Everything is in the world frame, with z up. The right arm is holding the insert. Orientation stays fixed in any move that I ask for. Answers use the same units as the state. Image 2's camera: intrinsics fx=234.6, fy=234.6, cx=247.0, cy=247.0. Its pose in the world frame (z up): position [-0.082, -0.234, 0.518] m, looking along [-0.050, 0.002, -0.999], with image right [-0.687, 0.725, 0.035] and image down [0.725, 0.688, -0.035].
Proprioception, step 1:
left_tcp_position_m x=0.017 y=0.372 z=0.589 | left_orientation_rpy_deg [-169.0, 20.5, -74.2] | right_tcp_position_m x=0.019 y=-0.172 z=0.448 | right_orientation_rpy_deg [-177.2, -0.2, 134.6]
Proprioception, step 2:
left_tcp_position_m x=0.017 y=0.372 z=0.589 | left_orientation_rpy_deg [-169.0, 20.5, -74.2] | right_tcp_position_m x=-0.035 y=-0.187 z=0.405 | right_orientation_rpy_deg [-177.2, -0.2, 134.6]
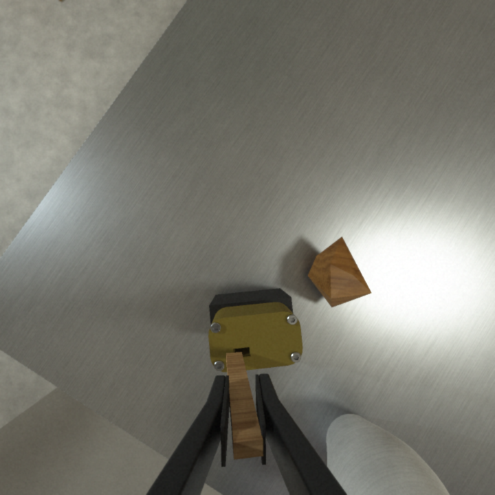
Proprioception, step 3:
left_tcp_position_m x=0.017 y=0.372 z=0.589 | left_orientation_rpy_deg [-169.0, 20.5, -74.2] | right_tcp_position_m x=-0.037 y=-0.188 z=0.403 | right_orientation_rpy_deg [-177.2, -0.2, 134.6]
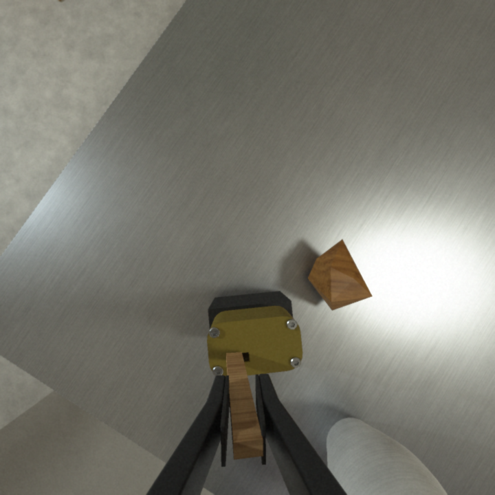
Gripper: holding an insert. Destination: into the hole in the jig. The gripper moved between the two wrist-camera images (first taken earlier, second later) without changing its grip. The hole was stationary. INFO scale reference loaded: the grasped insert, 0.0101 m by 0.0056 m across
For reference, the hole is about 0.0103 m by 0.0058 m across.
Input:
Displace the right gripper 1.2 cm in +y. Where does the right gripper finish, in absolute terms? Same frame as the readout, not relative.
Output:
x=-0.037 y=-0.176 z=0.403
